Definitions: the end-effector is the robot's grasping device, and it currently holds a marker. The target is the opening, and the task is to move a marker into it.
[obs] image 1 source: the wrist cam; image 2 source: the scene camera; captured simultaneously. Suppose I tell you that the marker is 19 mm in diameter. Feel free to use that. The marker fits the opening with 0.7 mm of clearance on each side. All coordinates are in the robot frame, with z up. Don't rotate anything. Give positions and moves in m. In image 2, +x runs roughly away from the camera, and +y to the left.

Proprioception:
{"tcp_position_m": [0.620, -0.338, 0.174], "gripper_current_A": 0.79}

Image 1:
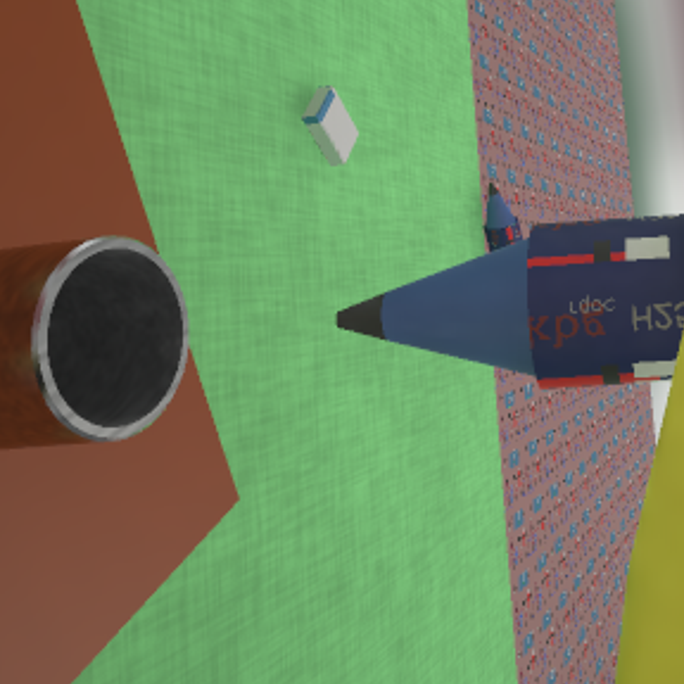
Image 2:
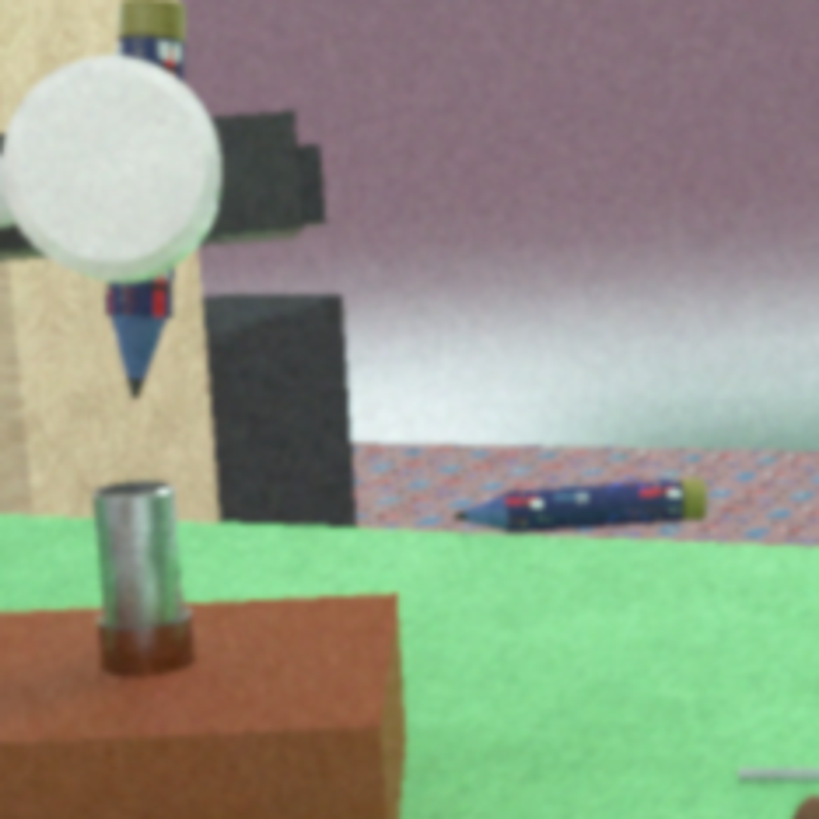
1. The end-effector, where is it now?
[0.620, -0.338, 0.174]
